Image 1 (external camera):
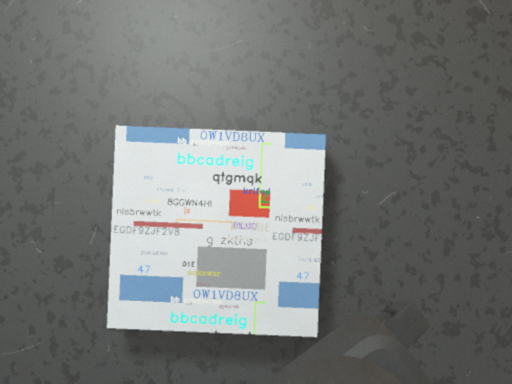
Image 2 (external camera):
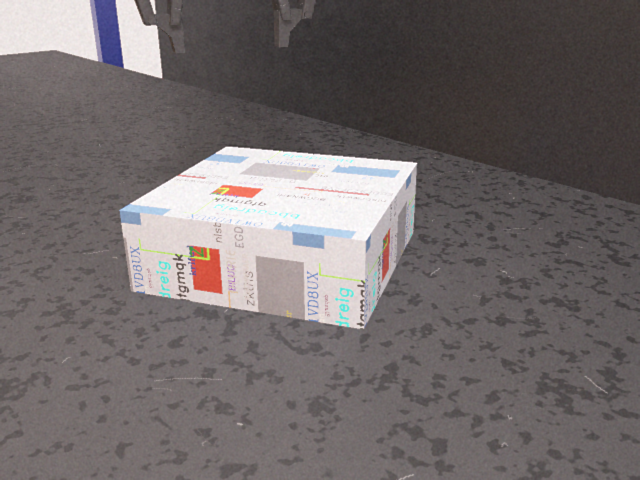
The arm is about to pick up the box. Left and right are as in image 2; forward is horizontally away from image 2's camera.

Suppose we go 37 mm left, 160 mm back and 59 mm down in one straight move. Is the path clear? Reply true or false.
true
